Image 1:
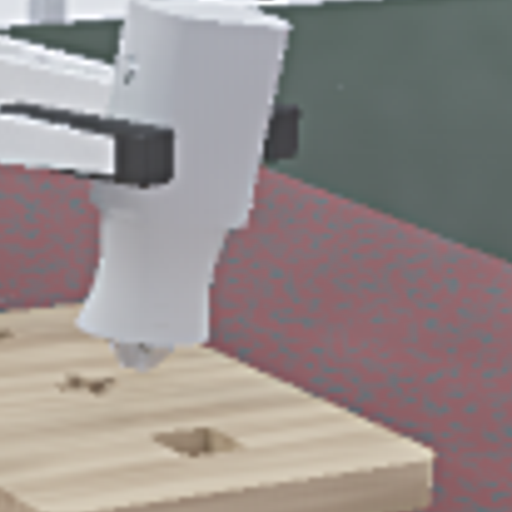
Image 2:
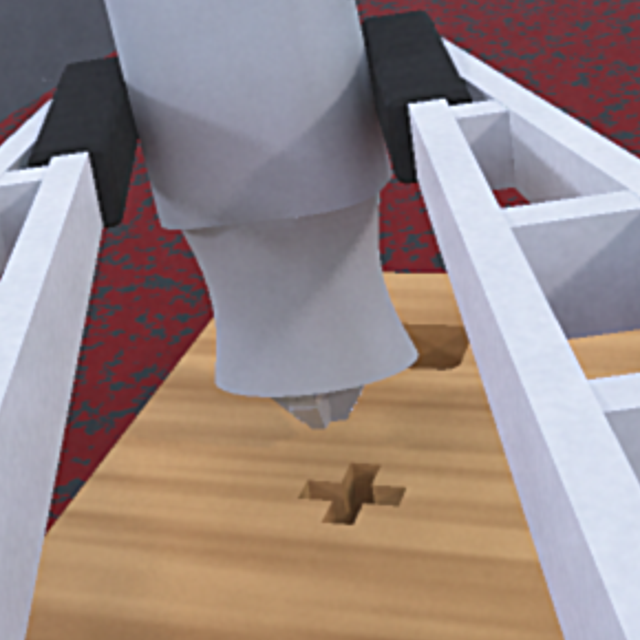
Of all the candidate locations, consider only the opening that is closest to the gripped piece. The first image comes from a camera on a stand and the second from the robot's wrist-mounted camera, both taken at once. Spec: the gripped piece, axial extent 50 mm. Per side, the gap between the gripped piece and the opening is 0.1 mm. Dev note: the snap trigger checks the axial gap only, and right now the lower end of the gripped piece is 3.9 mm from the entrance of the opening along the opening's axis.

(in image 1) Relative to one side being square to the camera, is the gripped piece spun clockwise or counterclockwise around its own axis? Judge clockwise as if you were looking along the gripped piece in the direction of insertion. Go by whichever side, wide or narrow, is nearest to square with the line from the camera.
Counterclockwise
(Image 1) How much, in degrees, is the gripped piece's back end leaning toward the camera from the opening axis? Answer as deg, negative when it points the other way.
1
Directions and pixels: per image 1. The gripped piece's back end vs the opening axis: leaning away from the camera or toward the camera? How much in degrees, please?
Toward, 1°
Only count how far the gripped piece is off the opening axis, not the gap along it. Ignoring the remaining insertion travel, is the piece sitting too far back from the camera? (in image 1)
No.
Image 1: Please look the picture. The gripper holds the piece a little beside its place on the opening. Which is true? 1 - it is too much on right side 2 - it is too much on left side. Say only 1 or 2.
1
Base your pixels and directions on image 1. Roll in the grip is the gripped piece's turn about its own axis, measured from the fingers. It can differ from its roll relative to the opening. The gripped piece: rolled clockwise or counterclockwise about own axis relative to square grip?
Clockwise
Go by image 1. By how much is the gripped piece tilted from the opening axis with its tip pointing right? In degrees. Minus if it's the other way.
-8
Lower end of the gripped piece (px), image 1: (135, 366)
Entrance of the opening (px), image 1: (87, 384)
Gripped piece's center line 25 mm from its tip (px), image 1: (171, 193)
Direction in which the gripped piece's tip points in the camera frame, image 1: [-0.18, 0.93, 0.31]
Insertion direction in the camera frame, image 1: [-0.04, 0.95, 0.30]
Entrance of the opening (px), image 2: (352, 492)
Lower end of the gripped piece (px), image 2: (326, 418)
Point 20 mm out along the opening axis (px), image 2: (323, 299)
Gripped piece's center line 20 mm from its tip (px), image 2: (281, 223)
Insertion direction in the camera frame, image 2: [0.15, 0.94, 0.32]
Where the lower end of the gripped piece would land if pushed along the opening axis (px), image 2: (331, 453)
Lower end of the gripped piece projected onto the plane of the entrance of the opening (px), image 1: (134, 393)
